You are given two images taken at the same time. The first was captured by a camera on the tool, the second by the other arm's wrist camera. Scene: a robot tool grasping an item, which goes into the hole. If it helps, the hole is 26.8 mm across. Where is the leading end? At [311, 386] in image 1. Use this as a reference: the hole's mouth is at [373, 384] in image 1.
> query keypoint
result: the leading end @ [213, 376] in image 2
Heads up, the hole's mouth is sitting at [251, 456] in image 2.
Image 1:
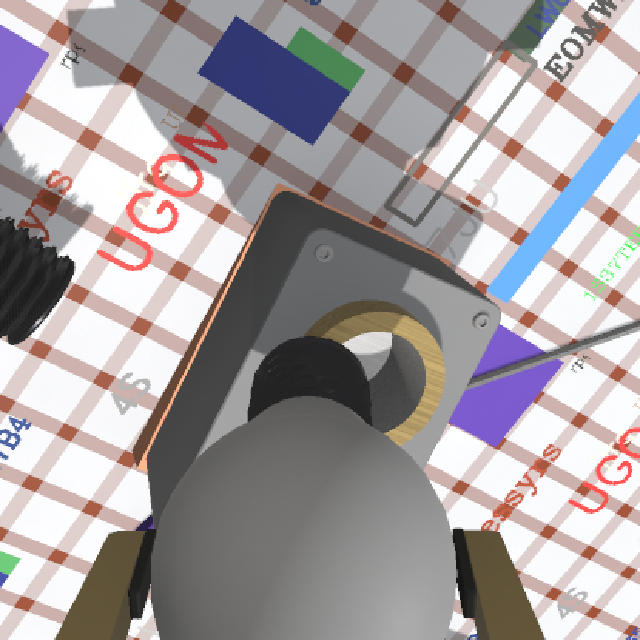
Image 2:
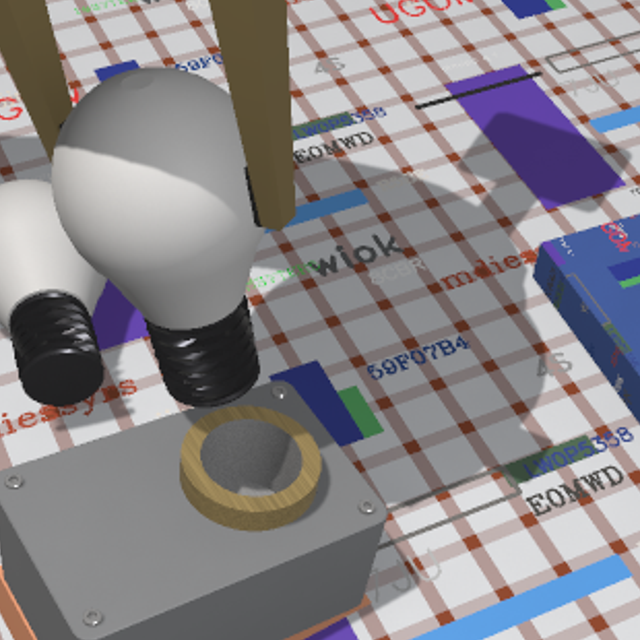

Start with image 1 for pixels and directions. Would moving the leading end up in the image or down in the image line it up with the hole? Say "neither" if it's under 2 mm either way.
Down
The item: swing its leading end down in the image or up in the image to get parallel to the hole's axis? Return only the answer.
Down
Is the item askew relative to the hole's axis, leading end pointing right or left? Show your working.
Leading end at [311, 386]
50 mm back along its center line: [305, 541]
If it were straight, that would be at [380, 513]
The difference has a component of 73.0 px left
At about 5.87 px/mm, that's 73.0 / 5.87 = 12.4 mm
Its back end leans asin(12.4 / 50) = 14° that way, so its leading end points right
=> Right
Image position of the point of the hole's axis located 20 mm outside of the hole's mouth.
[400, 423]
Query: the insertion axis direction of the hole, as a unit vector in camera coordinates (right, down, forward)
[-0.25, -0.20, 0.95]
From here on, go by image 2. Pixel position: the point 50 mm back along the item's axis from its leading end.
[169, 208]
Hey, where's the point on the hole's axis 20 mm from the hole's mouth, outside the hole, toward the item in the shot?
[259, 403]
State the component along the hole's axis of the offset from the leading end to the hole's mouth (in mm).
12.2 mm
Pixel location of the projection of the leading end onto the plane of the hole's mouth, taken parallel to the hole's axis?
[210, 409]
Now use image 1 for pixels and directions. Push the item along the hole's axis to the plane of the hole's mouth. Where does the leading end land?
[298, 363]
